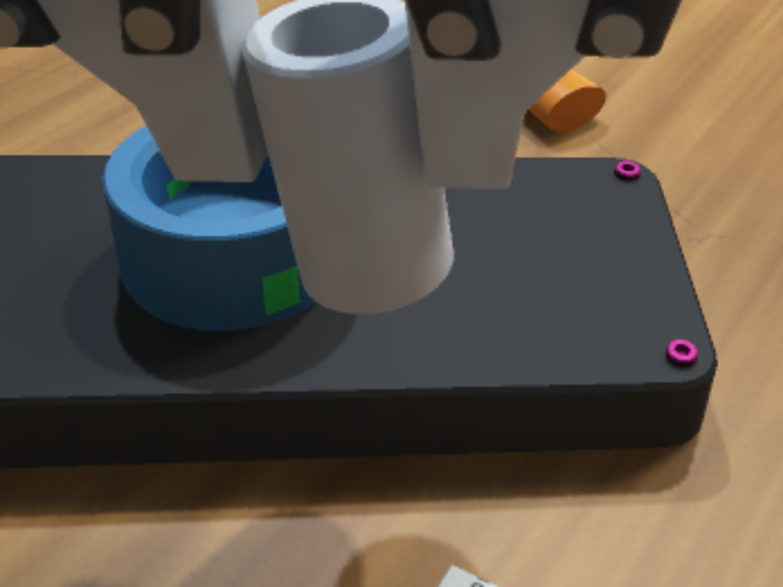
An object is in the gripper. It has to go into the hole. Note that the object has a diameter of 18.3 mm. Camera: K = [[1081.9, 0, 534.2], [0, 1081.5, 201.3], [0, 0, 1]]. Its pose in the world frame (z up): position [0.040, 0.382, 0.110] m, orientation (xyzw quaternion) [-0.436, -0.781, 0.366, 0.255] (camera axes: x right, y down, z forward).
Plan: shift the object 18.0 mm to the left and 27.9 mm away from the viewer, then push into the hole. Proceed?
No. Swing the object's tail end 8 degrees to the right and 2 degrees toward the viewer, pivoting on its tip. Then make that move, and slide it straight in.

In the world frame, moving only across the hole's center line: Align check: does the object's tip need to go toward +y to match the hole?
No

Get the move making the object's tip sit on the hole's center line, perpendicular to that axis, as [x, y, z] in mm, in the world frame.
[-8.9, -32.0, 0.0]

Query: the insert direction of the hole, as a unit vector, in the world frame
[0.00, 0.00, -1.00]

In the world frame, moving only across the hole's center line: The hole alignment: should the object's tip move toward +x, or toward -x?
-x
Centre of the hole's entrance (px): (226, 164)
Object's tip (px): (377, 262)
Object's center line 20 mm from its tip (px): (348, 120)
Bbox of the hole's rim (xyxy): [140, 120, 309, 214]
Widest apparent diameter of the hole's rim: 169 px
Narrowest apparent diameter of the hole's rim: 93 px
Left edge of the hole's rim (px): (140, 169)
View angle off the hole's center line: 55 degrees
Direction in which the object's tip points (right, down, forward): [0.07, 0.80, 0.59]
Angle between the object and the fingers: 3 degrees
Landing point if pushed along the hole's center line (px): (377, 287)
